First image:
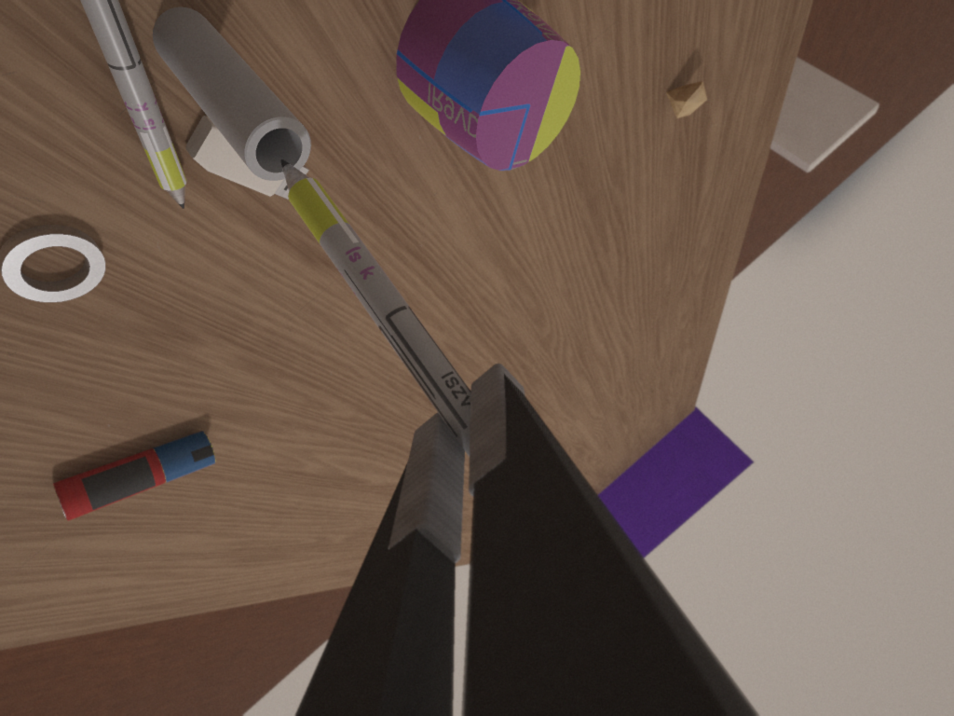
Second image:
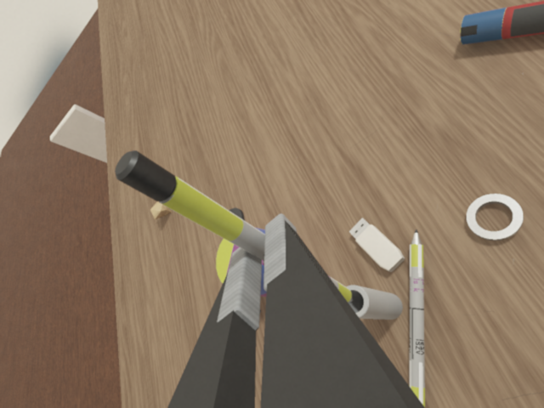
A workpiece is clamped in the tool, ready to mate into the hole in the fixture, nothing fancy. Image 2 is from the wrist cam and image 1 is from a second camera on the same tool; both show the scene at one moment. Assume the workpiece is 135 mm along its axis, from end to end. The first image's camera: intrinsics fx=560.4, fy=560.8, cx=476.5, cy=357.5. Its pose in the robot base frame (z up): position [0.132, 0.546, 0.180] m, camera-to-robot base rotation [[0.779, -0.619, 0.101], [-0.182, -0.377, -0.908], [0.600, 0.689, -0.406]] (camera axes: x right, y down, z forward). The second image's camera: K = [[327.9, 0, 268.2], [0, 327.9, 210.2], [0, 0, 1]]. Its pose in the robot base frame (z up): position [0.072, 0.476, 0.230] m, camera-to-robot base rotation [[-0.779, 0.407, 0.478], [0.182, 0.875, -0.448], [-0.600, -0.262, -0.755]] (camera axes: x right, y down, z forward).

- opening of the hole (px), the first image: [279, 151]
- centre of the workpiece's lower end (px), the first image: [282, 160]
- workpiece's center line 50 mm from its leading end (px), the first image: [394, 317]
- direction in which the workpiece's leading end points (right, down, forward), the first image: [-0.58, -0.78, 0.25]
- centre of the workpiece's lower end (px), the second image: [352, 300]
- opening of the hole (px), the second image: [353, 301]
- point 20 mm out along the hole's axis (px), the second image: [336, 299]
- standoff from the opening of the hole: 3.3 mm
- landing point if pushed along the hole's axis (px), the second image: [354, 301]
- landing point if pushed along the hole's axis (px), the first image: [276, 153]

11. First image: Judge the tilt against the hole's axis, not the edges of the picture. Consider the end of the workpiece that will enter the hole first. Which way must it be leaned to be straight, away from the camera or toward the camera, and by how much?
Away from the camera, 9.8°

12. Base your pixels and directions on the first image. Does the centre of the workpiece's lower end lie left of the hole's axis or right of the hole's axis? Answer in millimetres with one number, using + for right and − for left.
-1.0

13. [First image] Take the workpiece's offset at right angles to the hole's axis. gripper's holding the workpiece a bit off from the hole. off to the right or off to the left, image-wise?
to the left
